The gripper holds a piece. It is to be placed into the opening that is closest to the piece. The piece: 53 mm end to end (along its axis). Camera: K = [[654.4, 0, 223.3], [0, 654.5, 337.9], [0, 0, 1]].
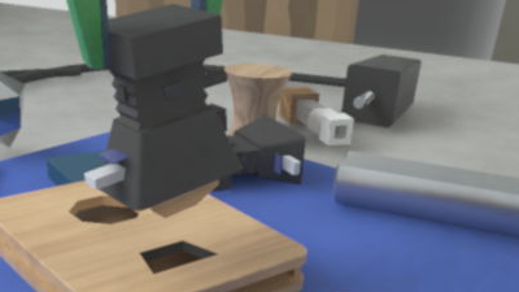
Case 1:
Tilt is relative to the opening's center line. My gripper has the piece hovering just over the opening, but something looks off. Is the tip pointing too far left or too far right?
Too far right.
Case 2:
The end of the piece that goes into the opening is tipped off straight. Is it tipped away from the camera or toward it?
away
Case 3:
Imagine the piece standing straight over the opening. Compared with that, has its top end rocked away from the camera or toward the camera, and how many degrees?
Toward the camera, 4 degrees.
